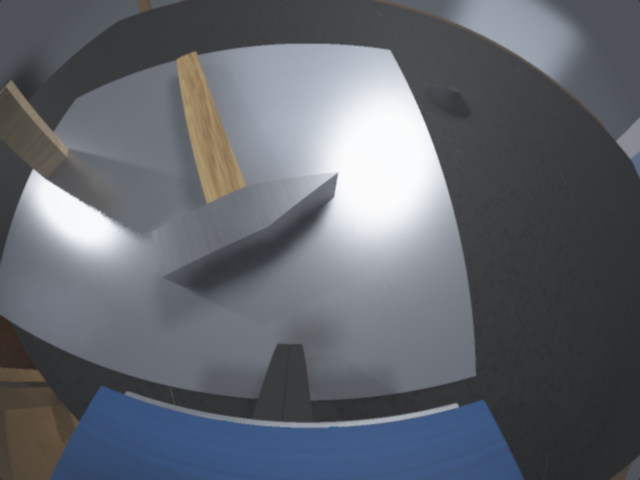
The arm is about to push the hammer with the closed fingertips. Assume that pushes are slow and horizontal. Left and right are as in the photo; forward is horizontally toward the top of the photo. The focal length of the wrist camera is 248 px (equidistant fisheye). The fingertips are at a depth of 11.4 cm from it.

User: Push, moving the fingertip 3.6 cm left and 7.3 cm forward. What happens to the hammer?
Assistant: It slides along with almost no turn.
